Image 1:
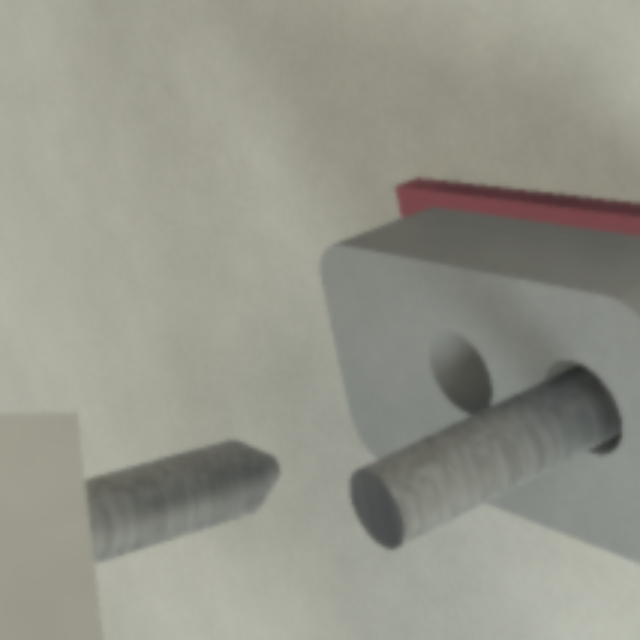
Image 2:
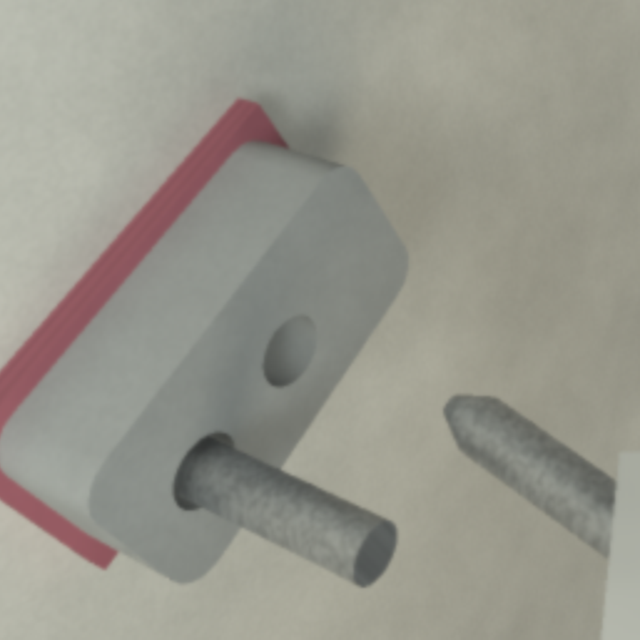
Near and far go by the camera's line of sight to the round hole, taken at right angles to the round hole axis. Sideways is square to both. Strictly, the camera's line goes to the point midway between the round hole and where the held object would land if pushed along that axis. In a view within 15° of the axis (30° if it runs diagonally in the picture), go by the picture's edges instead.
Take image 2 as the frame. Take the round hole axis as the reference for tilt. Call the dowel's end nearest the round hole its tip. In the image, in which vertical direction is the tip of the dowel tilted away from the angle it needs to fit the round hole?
Up

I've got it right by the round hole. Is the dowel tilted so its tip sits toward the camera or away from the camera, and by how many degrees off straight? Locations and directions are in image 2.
Tip toward the camera, 8°

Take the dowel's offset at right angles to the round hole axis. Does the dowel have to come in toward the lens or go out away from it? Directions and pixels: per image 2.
out

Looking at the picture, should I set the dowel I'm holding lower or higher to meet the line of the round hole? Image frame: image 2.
lower

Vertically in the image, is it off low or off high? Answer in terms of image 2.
High
